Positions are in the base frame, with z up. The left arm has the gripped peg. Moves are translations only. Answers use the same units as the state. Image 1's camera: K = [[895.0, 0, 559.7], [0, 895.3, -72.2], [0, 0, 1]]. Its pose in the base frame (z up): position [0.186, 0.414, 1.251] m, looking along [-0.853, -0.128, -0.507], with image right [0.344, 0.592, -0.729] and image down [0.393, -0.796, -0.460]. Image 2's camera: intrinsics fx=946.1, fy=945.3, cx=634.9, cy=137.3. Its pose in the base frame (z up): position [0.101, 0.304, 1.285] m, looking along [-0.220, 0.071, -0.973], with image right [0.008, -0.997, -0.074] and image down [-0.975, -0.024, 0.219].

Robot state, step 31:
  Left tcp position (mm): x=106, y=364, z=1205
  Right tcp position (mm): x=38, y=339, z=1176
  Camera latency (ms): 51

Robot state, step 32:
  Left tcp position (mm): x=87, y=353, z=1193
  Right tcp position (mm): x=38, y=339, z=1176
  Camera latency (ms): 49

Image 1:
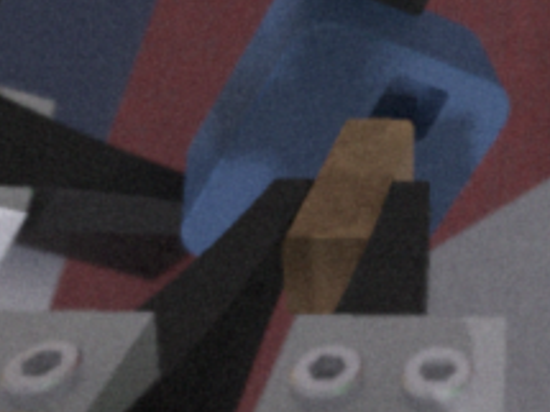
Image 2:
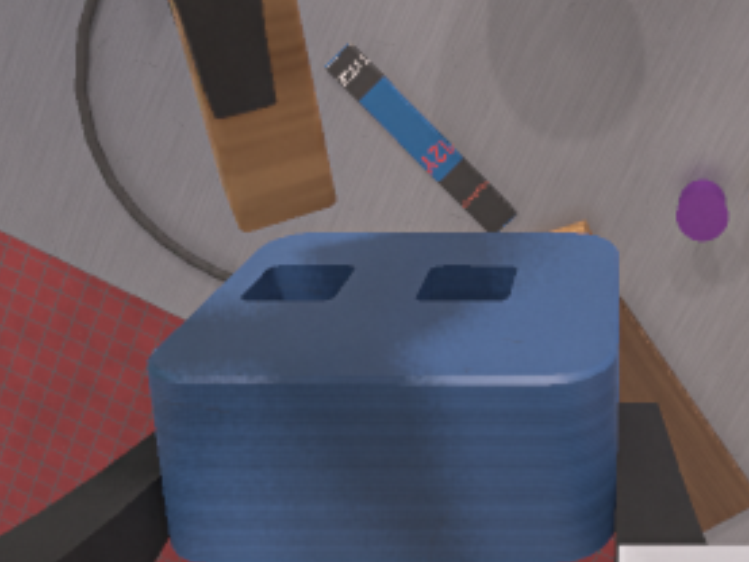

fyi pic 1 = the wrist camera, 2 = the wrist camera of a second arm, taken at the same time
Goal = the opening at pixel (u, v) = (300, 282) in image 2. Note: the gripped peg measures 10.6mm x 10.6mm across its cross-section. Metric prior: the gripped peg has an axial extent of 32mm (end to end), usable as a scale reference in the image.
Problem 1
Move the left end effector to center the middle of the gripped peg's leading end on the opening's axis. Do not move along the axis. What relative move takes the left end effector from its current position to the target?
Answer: x=0, y=2, z=-7
